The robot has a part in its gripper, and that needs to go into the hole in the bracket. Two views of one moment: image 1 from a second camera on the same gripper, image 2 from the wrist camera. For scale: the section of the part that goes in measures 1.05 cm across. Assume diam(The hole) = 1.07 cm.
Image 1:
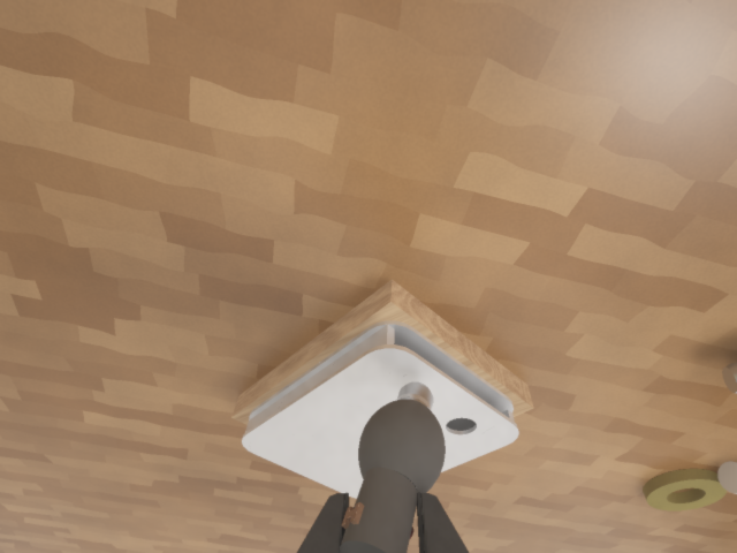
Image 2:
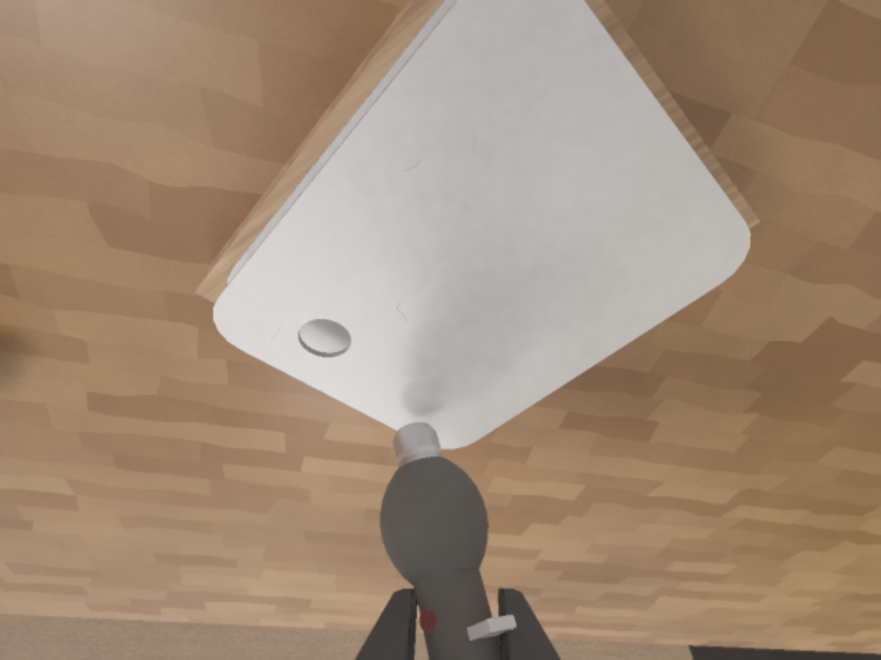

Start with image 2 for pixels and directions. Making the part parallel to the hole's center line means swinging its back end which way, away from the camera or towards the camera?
Towards
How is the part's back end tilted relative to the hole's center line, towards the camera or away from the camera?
Away
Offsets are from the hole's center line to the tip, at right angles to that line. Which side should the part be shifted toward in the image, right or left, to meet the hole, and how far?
Left, 21 mm
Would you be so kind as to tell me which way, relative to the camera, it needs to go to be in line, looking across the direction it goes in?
Toward the camera
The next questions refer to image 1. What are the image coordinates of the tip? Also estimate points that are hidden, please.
(417, 392)
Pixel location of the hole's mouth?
(461, 426)
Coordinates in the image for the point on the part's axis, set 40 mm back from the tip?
(383, 516)
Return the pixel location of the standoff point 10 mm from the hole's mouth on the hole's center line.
(464, 453)
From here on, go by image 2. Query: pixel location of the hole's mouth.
(324, 338)
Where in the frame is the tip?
(413, 431)
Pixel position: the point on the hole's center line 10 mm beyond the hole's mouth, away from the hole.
(316, 374)
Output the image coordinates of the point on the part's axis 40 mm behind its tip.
(457, 620)
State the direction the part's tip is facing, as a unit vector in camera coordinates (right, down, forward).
[-0.26, -0.78, 0.57]
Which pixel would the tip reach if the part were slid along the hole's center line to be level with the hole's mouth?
(413, 415)
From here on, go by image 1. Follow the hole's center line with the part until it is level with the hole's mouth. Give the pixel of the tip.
(417, 379)
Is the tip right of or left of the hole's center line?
Left
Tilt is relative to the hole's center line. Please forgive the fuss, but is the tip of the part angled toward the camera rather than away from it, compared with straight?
No
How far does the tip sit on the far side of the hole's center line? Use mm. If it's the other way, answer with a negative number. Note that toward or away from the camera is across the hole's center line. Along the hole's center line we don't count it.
-27
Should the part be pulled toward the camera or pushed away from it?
pushed
